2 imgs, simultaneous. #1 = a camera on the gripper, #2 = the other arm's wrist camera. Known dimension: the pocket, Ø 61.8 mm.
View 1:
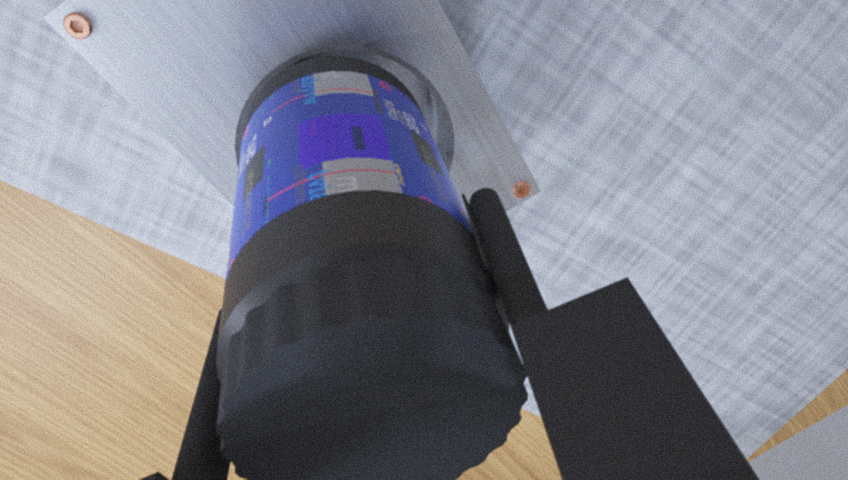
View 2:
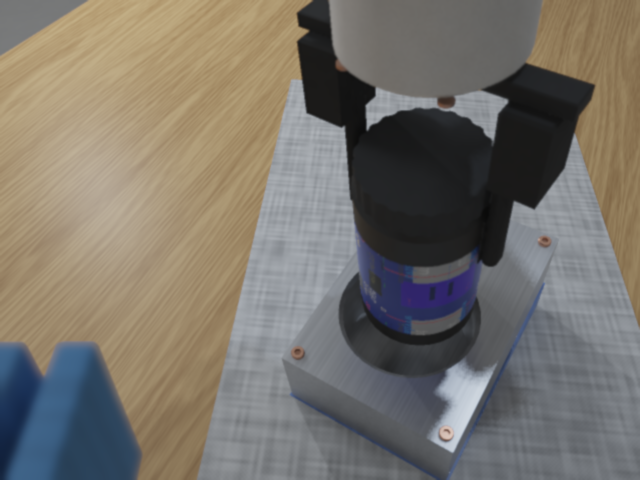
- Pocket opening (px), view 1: (348, 154)
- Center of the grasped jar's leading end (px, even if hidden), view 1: (336, 141)
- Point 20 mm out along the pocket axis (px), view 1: (353, 187)
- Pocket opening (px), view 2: (408, 312)
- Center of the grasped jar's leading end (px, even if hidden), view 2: (417, 296)
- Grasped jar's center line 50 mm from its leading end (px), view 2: (420, 235)
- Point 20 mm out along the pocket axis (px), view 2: (410, 289)
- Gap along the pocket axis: 4 mm
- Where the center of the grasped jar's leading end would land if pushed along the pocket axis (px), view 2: (417, 300)
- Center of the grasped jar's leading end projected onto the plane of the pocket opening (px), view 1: (336, 135)
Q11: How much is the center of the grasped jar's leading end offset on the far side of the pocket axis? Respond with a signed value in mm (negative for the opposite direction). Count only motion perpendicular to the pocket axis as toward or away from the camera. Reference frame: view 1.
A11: -7
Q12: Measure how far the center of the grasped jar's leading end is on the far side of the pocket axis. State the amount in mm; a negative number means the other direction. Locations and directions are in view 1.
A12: -7
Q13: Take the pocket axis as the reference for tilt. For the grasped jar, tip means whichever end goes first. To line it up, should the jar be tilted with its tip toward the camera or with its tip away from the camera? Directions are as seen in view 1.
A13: Tilt it 2° with its tip away from the camera.
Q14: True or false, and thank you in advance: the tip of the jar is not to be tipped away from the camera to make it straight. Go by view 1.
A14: False
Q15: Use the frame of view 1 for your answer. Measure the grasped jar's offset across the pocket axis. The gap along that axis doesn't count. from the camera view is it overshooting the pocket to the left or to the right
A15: to the left
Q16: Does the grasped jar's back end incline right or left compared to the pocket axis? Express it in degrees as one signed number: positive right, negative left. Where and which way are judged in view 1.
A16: 1
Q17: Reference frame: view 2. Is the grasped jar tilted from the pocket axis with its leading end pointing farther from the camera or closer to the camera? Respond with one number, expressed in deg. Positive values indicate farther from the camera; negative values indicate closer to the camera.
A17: 2
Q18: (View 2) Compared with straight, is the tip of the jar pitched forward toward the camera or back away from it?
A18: The tip is pitched back away from the camera.
